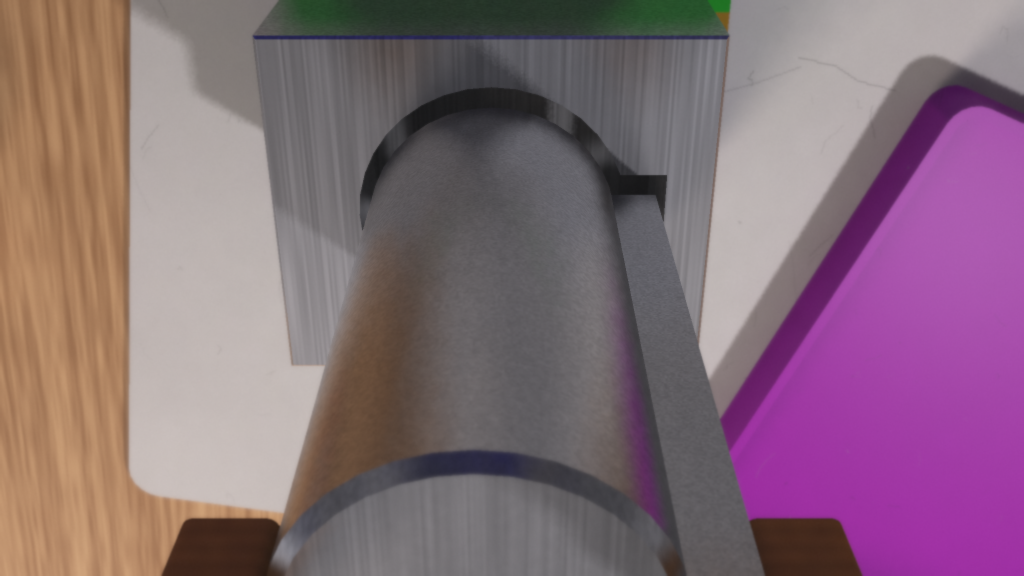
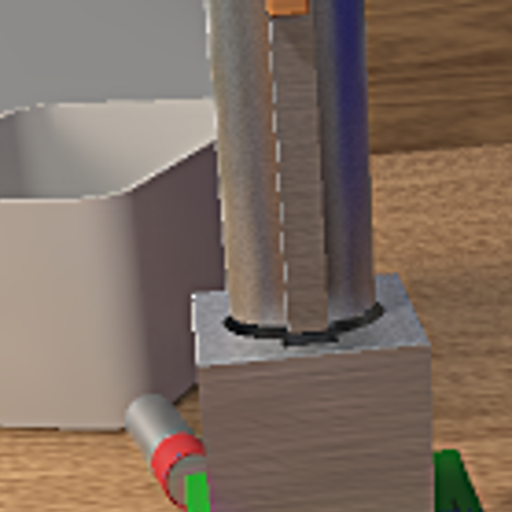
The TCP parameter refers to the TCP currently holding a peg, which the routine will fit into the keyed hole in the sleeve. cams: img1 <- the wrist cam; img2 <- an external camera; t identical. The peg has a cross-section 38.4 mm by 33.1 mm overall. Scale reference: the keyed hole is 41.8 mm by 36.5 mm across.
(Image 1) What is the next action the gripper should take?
It's lined up and straight, so slide it straight in.
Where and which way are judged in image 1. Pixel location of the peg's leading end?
(492, 220)
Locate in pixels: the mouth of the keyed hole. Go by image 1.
(492, 215)
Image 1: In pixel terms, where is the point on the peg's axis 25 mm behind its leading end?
(489, 312)
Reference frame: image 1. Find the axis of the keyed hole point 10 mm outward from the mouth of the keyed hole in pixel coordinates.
(491, 248)
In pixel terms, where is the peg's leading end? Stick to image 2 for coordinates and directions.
(302, 310)
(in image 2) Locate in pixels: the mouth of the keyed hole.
(303, 316)
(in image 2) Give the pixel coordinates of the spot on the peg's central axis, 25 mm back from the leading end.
(295, 195)
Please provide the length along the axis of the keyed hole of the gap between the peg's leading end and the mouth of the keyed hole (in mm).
1
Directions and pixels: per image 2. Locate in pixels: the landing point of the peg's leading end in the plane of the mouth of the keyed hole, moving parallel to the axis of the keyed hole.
(302, 316)
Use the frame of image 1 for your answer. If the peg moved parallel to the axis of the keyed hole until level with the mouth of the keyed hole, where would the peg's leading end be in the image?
(492, 216)
